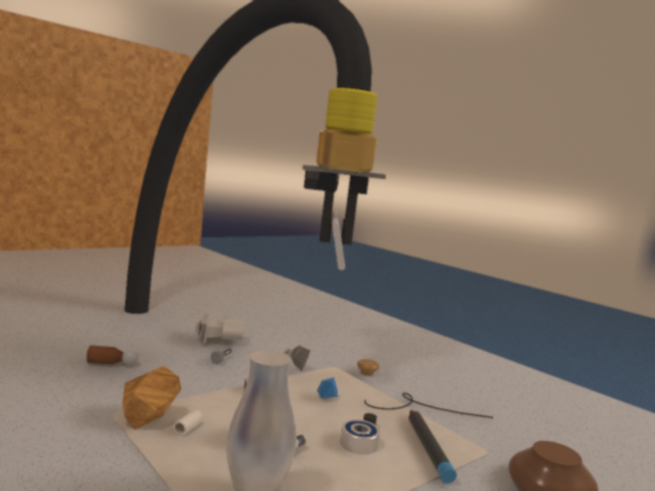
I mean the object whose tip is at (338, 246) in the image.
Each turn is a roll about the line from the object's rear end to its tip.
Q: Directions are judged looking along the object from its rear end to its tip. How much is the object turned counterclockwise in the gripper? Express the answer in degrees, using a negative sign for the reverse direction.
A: -15
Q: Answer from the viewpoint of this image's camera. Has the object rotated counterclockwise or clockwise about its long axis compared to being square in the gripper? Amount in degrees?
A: Counterclockwise, 15 degrees
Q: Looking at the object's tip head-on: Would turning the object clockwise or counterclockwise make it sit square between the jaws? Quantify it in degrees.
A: Clockwise, 15 degrees
